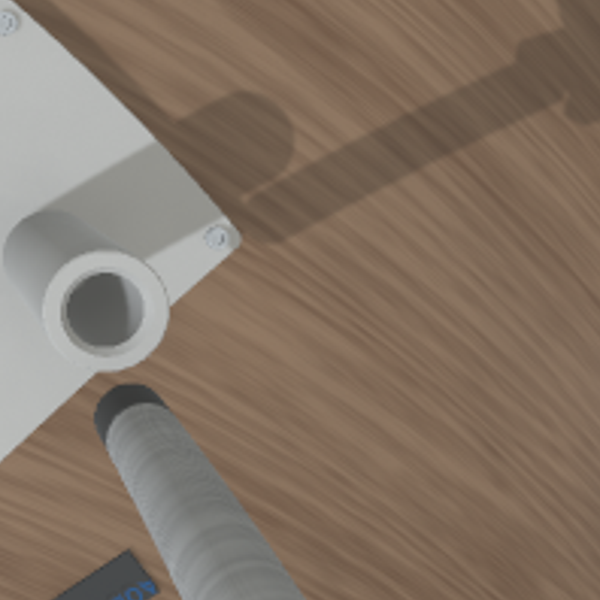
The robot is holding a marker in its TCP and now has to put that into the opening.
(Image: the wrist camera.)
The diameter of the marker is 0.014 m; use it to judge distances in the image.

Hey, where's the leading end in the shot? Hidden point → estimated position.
(129, 415)
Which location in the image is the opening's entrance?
(107, 312)
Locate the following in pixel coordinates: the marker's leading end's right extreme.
(159, 418)
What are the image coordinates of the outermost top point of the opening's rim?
(111, 274)
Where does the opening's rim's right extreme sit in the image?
(146, 316)
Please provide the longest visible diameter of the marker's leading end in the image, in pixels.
62 px
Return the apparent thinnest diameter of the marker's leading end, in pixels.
58 px
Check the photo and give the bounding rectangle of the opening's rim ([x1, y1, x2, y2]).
[68, 274, 146, 349]
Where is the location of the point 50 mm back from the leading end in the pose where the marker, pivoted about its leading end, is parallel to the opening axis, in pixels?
(214, 543)
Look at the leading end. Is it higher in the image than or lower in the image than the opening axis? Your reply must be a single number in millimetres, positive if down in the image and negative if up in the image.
19.9
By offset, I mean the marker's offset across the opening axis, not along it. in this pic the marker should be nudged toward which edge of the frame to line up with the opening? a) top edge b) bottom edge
a
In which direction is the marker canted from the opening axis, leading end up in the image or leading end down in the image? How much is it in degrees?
down, 1 deg
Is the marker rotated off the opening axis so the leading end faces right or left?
right
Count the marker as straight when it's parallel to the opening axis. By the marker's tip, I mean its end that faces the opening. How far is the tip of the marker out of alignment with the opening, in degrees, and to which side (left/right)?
2 degrees, right
